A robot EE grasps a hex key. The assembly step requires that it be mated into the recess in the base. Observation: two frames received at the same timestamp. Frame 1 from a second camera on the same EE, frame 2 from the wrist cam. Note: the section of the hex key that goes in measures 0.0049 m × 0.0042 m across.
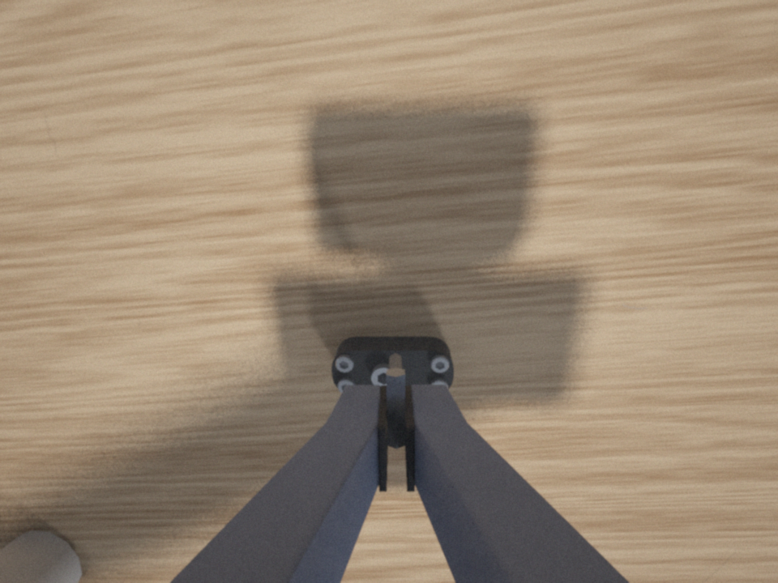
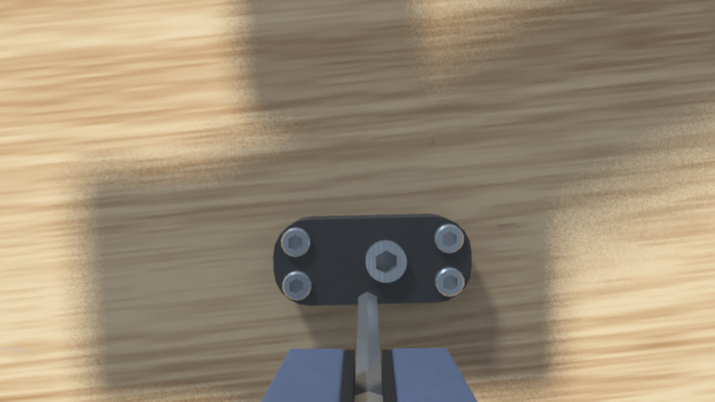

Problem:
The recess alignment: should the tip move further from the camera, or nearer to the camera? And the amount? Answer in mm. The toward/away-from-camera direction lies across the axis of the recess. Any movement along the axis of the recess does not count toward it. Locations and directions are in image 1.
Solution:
Further, 9.2 mm

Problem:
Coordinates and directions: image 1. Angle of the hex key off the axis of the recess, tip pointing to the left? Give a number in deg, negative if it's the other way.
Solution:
1

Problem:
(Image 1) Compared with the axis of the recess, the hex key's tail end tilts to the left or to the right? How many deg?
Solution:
Right, 1°

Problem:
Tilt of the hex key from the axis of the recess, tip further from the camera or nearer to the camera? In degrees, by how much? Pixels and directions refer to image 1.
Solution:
Further, 9°

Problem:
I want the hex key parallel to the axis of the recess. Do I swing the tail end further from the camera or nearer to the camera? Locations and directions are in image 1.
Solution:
Further
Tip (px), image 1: (395, 359)
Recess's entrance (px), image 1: (383, 378)
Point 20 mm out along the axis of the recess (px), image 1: (380, 415)
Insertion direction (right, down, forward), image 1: [0.05, -0.35, 0.94]
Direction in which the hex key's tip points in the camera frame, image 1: [0.01, -0.20, 0.98]
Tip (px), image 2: (367, 301)
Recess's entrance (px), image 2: (386, 262)
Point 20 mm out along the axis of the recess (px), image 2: (393, 278)
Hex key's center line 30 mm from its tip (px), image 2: (368, 366)
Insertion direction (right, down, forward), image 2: [-0.02, -0.05, 1.00]
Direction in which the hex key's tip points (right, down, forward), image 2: [0.01, -0.20, 0.98]
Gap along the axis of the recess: 0.4 mm
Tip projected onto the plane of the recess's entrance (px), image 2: (367, 300)
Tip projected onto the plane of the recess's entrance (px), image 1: (395, 358)

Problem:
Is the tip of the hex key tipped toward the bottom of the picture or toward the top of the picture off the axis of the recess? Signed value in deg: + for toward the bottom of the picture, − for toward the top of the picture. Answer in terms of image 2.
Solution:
-9

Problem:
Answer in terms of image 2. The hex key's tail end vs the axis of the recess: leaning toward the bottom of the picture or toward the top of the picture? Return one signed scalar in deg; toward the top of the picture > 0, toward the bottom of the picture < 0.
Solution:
-9
